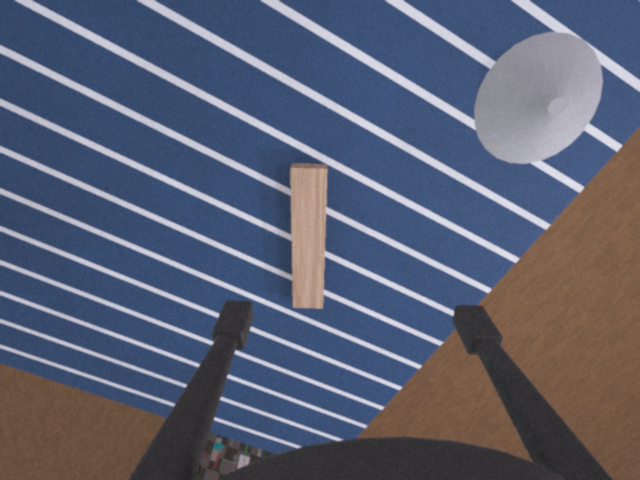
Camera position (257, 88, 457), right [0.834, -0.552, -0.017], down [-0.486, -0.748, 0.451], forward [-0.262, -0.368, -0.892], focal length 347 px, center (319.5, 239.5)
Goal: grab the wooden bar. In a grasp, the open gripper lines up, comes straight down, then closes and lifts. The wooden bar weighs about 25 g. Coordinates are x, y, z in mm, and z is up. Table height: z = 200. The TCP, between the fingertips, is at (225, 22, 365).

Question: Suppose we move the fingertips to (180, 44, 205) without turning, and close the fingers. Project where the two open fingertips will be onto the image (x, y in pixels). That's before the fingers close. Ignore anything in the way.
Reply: (229, 181) and (316, 182)

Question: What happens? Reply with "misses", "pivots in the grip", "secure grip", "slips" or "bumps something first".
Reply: bumps something first
